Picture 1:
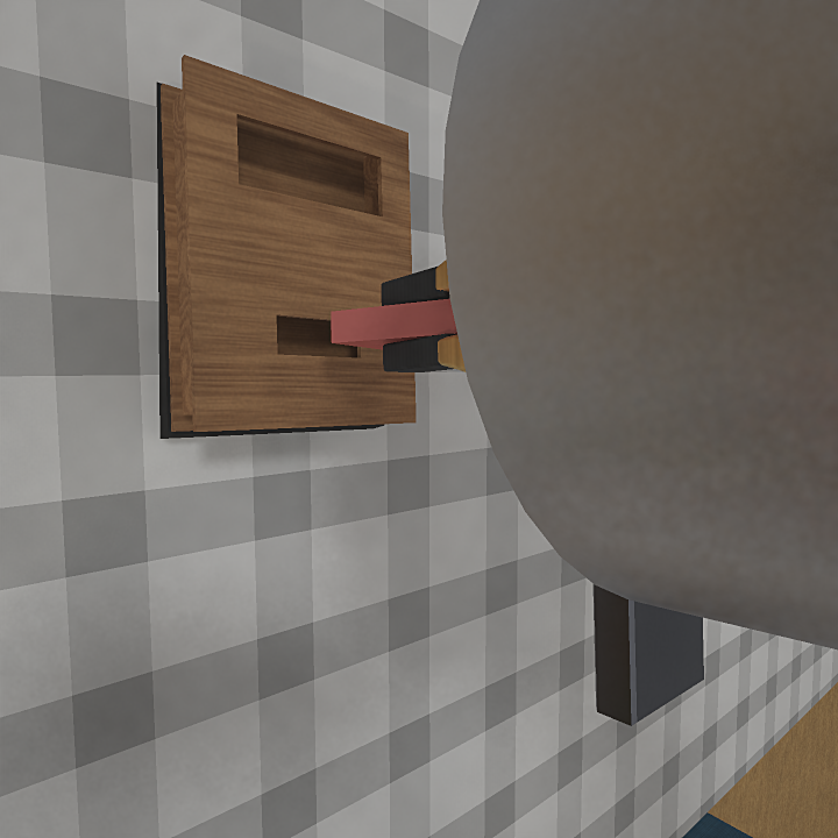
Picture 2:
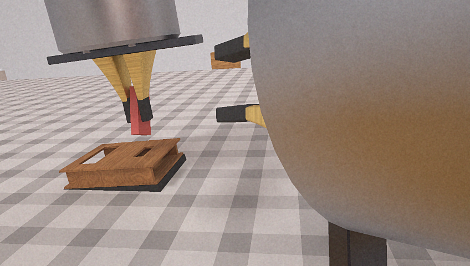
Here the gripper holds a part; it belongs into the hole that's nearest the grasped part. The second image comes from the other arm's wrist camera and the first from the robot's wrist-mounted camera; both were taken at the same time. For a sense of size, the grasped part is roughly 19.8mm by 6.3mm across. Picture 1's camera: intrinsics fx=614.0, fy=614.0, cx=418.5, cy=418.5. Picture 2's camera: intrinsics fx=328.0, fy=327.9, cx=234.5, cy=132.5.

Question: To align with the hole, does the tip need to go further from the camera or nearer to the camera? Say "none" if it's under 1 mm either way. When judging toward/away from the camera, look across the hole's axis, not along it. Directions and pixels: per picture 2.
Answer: nearer
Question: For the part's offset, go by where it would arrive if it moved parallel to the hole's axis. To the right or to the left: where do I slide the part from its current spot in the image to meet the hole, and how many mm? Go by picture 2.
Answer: To the left, 0.9 mm
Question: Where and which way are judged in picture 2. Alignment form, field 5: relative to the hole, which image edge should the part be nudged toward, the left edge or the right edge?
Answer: Left edge
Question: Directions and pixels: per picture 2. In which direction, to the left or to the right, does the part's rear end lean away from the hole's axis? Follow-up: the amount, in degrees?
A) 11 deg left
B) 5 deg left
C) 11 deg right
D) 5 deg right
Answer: C
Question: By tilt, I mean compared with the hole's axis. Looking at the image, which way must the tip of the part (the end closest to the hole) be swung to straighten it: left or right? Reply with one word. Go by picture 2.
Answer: right
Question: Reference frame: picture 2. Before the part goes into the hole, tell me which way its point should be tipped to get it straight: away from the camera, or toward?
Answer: Away
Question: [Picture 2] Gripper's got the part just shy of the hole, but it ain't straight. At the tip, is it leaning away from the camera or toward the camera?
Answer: Toward
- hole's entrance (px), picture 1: [320, 337]
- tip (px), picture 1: [358, 332]
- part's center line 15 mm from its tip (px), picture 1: [419, 327]
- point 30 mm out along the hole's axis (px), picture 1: [401, 320]
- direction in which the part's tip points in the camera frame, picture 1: [-0.87, 0.00, 0.49]
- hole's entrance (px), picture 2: [143, 151]
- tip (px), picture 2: [141, 134]
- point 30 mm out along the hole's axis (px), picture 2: [135, 114]
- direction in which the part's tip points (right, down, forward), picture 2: [0.05, 1.00, -0.05]
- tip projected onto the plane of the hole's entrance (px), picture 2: [145, 150]
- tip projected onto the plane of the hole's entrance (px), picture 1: [326, 338]
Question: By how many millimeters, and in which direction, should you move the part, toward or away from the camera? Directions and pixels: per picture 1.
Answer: 1.4 mm toward the camera
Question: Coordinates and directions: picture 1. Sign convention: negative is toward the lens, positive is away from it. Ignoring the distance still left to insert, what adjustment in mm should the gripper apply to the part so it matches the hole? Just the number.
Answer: -1.4
